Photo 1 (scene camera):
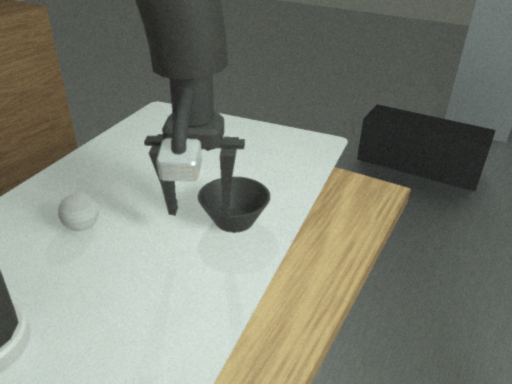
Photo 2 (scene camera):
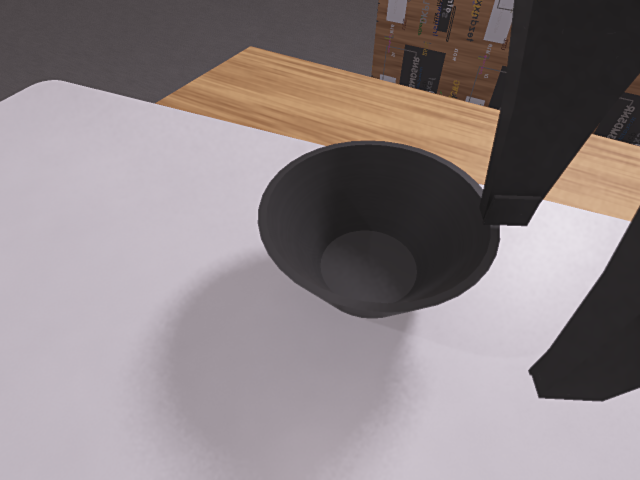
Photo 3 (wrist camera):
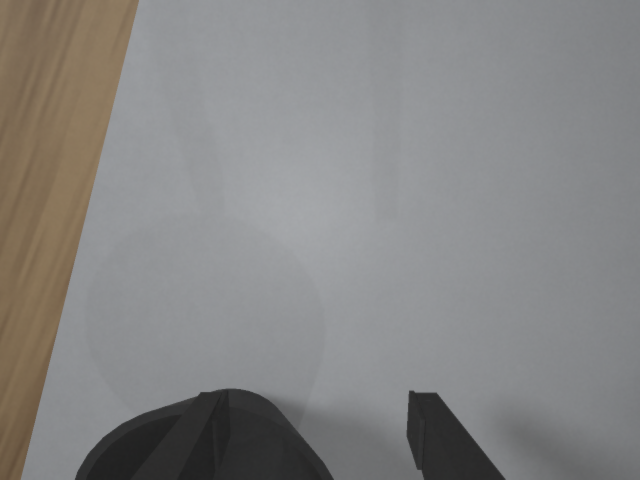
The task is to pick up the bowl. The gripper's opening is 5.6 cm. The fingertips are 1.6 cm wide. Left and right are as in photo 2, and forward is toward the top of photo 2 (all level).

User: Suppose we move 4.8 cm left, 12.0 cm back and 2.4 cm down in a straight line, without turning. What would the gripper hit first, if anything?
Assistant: The bowl
